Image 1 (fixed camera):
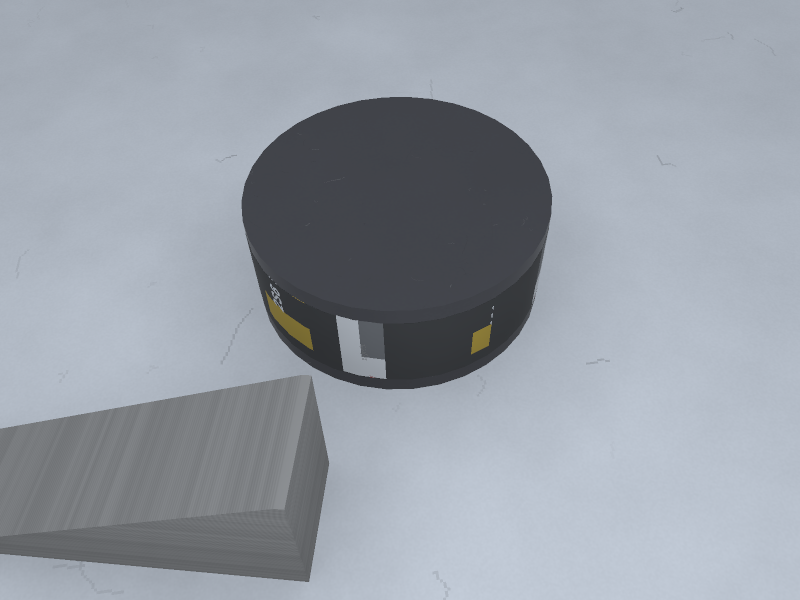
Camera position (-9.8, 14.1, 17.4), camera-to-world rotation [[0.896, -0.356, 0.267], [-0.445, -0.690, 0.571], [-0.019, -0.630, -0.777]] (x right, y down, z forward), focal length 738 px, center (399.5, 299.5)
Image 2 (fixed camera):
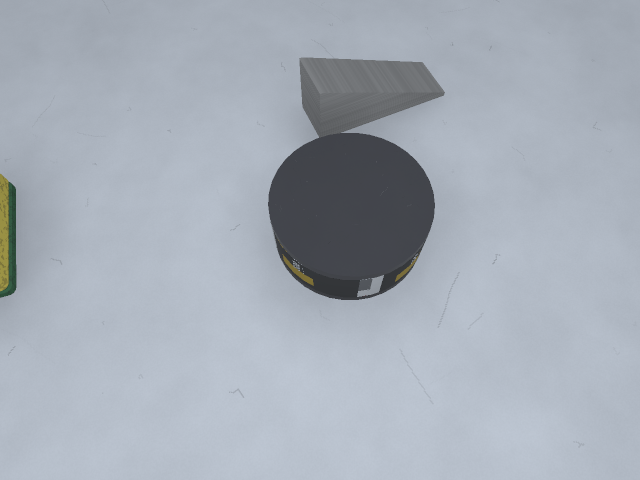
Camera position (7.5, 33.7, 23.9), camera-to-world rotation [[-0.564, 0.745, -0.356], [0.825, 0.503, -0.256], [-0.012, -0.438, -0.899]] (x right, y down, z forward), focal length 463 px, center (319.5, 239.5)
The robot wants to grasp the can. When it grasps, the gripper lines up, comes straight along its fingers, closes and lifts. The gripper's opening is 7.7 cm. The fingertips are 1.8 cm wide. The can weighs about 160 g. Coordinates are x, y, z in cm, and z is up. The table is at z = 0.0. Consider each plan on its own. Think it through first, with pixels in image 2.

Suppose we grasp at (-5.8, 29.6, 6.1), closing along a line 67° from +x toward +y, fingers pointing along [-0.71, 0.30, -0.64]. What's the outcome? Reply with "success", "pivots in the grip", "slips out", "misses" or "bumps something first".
Open fingertips: (365, 98) and (467, 210)
Their height above the table: 6.1 cm
Way in: clear.
Between the pads: nothing. They close 2.5 cm to the side of it.
Answer: misses

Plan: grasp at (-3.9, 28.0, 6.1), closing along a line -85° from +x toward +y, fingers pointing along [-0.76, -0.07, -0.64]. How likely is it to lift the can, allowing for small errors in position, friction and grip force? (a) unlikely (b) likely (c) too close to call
Open fingertips: (291, 132) and (439, 198)
Their height above the table: 6.1 cm
Way in: clear.
Between the pads: nothing. They close 2.5 cm to the side of it.
Answer: a
